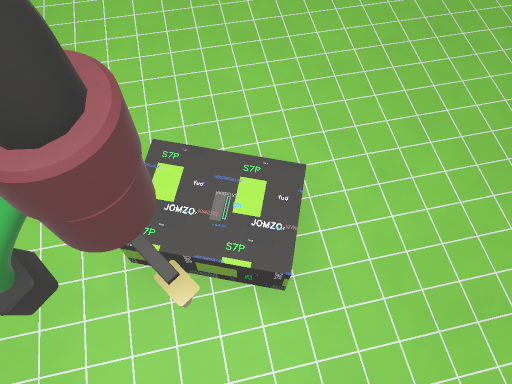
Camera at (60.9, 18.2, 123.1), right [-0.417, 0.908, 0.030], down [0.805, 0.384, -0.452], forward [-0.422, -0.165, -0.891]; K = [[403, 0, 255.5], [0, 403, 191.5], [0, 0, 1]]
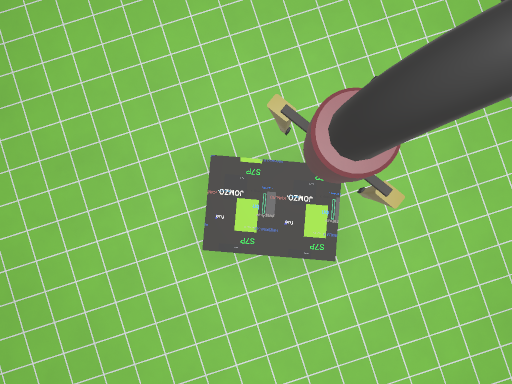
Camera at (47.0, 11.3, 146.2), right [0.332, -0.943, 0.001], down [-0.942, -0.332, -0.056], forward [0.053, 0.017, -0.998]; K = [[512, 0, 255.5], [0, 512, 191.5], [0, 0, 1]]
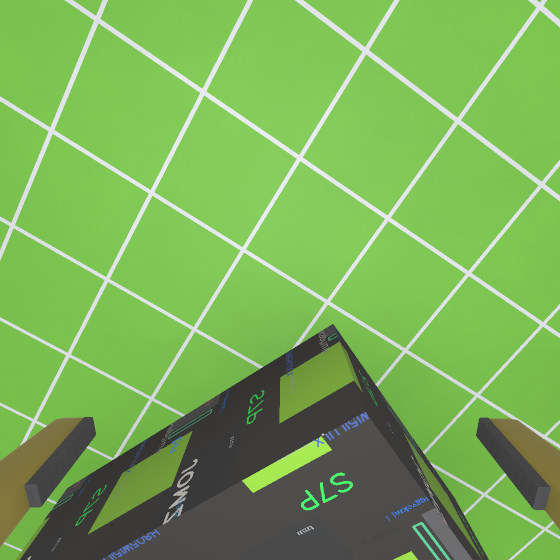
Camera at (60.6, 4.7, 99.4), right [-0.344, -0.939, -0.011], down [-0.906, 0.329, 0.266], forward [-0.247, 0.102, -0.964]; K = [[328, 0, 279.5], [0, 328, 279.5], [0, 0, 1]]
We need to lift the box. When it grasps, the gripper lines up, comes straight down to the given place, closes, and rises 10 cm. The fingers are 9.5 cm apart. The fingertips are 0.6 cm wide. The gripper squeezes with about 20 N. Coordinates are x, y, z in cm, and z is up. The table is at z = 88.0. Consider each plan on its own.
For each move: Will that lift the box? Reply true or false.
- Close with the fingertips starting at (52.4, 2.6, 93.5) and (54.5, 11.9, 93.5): false
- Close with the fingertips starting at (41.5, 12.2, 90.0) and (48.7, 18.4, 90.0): false
